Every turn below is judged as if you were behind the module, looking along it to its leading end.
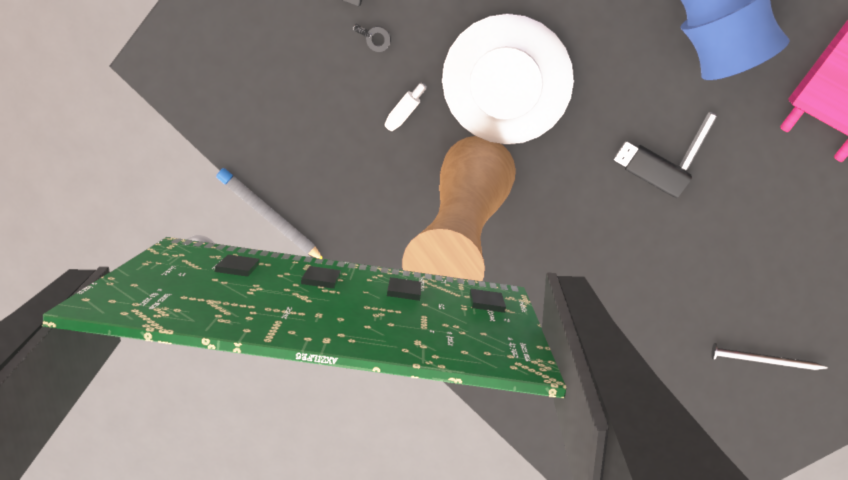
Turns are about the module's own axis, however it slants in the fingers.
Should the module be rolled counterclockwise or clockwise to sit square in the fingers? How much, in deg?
Counterclockwise, 7°

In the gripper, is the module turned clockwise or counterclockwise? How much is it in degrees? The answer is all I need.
Clockwise, 7°
